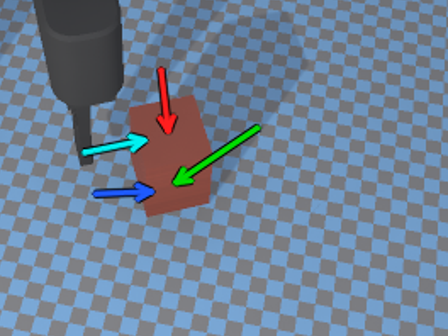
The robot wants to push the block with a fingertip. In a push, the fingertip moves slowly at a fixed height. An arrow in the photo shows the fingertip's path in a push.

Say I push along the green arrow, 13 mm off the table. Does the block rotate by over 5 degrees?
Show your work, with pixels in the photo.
The push goes from [257, 127] to [176, 182].
In the photo, it goes mostly left.
The center of mass is at [169, 156]. Projected to the push's height, it's at [169, 167].
The push's line passes below the center of mass.
Pushing left, below the center of mass, turns it clockwise.
Answer: Yes
